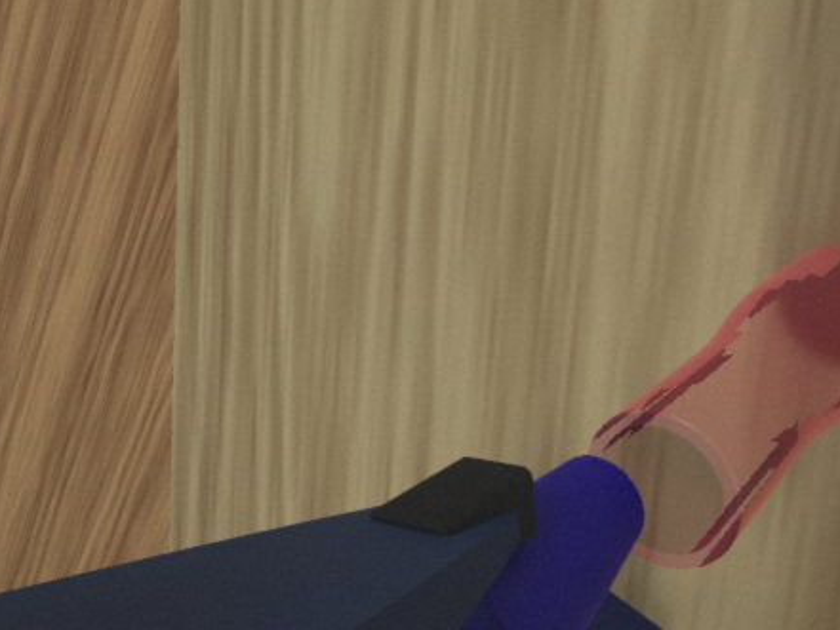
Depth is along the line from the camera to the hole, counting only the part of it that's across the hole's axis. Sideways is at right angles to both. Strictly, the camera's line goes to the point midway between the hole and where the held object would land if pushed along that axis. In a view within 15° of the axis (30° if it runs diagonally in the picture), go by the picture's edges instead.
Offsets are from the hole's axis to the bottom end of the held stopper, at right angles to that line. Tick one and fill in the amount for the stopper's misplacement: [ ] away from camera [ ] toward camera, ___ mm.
Away from camera, 5.0 mm
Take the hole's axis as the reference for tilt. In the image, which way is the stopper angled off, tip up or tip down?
Tip up
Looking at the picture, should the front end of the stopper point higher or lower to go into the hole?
lower
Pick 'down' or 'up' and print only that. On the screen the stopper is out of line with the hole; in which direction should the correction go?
down
